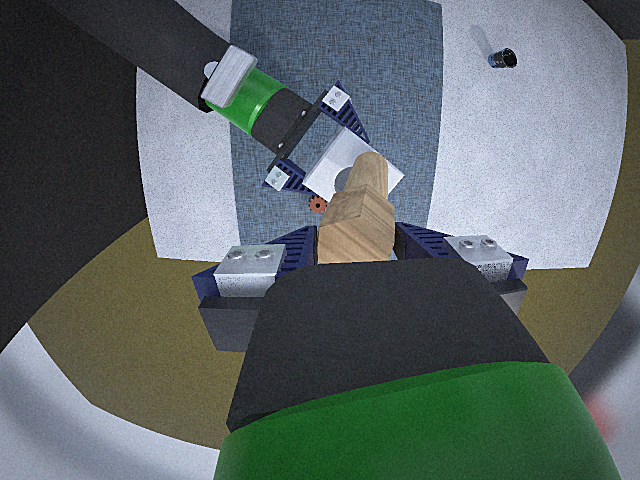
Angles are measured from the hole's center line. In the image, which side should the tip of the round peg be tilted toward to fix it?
Left

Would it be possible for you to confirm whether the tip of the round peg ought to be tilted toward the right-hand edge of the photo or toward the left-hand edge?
It ought to be tilted toward the left-hand edge.

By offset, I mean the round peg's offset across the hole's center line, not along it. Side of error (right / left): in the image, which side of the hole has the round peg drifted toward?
Right

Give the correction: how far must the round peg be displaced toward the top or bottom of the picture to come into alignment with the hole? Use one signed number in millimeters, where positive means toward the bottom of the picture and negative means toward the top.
+15 mm

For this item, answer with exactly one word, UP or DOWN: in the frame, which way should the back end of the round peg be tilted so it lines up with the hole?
UP
